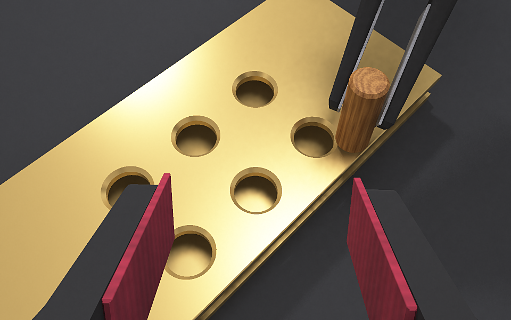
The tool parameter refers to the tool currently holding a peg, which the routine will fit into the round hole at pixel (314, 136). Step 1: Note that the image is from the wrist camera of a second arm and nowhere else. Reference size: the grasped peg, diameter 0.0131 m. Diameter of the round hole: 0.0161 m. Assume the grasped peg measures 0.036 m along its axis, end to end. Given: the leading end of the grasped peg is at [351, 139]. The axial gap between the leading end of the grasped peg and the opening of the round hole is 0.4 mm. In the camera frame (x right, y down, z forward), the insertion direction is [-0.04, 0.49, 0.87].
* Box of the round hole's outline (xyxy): [294, 119, 335, 154]
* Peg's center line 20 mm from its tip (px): [361, 109]
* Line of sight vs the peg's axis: 34°
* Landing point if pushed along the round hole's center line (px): [351, 140]
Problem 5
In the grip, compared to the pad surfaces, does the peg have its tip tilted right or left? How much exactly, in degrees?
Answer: 5° right
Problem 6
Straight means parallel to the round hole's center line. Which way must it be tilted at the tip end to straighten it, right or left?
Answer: left
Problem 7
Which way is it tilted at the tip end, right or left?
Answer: right
